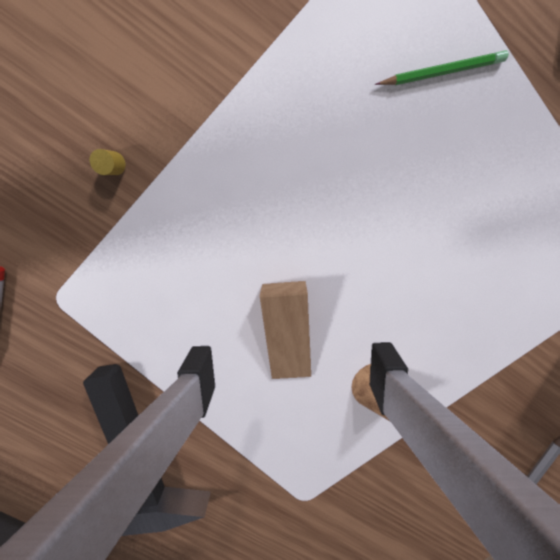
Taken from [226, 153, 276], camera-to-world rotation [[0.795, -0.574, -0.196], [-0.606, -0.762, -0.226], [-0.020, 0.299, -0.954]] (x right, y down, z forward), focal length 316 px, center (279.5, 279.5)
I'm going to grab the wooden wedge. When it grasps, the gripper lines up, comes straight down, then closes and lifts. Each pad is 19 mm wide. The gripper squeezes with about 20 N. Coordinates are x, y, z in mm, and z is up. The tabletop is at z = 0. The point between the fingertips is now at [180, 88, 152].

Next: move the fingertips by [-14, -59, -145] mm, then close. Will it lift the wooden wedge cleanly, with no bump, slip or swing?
No
